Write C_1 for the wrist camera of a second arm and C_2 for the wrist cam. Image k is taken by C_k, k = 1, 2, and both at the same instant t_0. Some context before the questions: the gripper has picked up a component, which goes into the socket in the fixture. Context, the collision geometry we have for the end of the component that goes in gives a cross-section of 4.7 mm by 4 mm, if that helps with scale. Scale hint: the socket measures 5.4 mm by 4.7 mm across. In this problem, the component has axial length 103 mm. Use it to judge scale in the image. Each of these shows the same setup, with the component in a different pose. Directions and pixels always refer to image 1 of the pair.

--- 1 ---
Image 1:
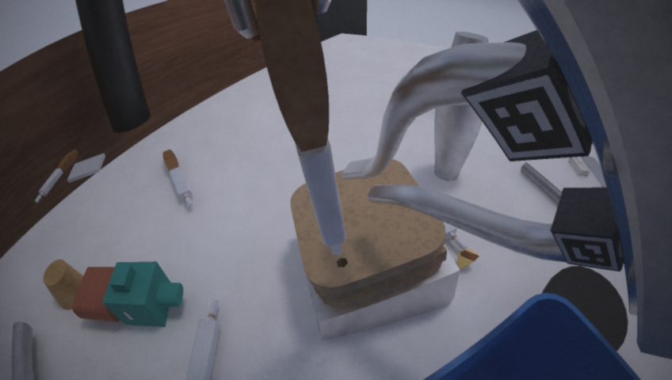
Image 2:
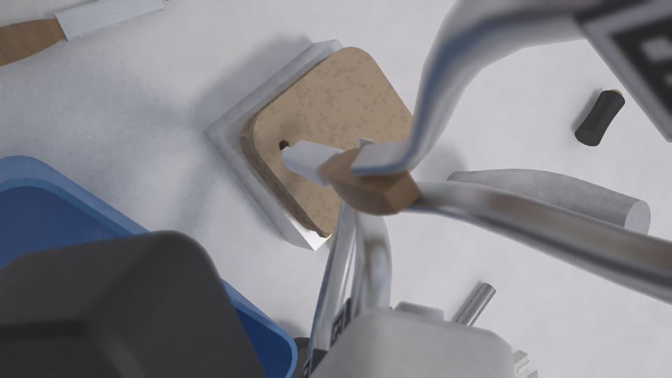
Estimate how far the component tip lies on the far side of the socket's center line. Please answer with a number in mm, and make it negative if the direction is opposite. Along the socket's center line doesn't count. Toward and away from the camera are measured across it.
-7
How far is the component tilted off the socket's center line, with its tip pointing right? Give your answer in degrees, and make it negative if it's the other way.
-3
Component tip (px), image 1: x=336, y=250

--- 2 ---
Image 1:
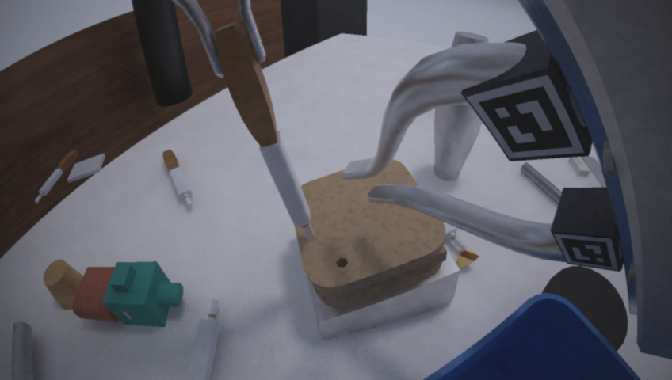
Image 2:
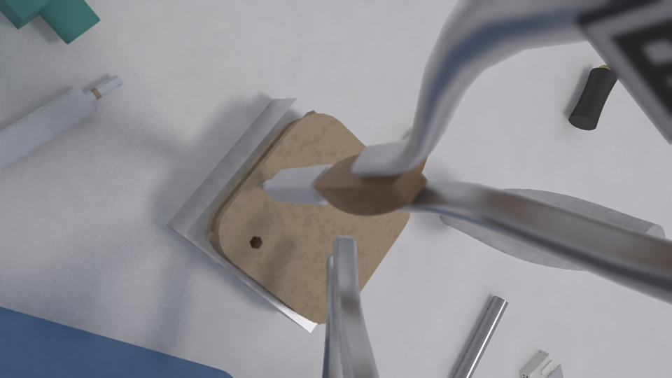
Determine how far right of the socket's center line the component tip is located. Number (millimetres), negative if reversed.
-9
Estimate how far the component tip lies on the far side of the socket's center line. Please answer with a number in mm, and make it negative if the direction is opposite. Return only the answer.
21
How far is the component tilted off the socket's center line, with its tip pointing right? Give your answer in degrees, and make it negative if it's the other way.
0
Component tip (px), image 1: x=310, y=236

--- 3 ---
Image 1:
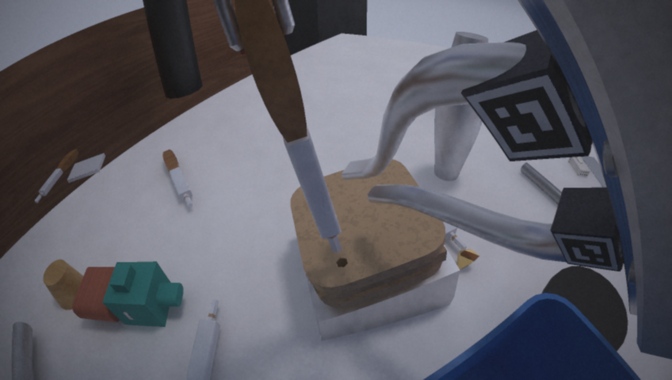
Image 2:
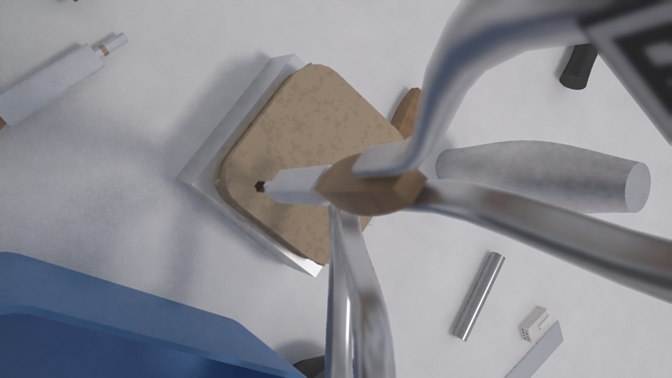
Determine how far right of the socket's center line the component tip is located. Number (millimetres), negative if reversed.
0
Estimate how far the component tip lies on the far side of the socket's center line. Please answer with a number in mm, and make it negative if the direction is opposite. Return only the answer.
0
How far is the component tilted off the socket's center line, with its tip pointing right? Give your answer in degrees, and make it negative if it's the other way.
0
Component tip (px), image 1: x=336, y=248

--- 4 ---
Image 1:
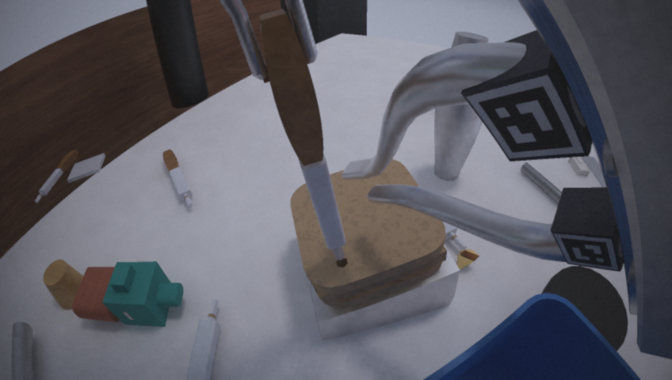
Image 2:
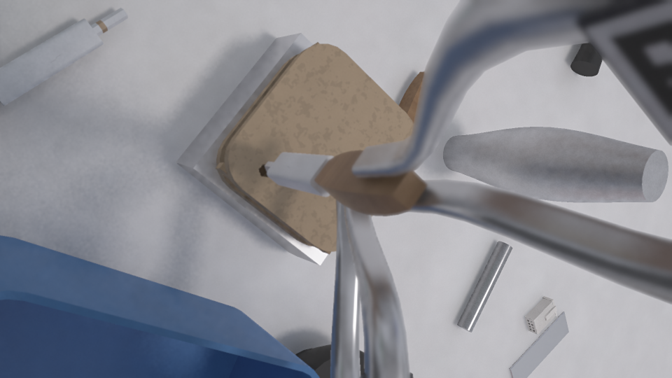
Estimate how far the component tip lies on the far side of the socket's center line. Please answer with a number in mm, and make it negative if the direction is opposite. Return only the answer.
2
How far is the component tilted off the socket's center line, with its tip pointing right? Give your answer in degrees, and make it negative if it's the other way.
-2
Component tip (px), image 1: x=339, y=256

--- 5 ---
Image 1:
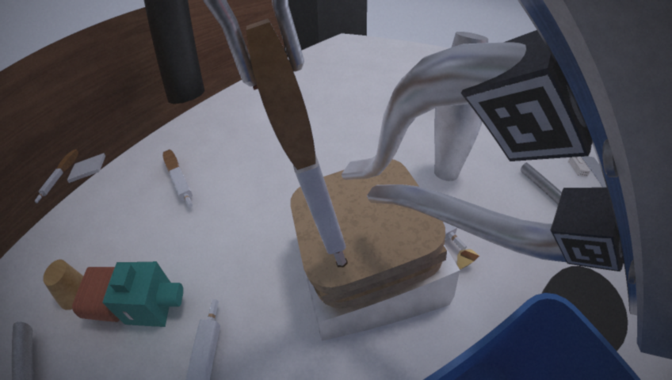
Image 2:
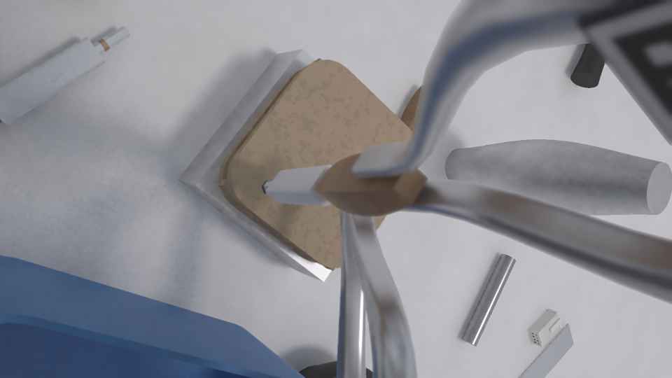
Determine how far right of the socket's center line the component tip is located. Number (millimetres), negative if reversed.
0
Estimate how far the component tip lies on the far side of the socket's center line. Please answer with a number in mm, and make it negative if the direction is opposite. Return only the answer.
0
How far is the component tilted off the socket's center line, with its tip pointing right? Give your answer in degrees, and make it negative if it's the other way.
0
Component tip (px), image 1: x=341, y=261
